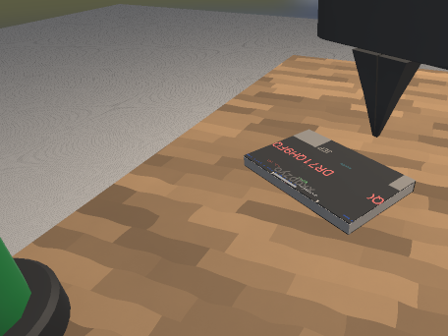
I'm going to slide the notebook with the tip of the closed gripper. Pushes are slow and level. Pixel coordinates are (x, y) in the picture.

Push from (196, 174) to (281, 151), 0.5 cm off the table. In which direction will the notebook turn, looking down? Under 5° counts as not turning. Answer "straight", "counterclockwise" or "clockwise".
clockwise
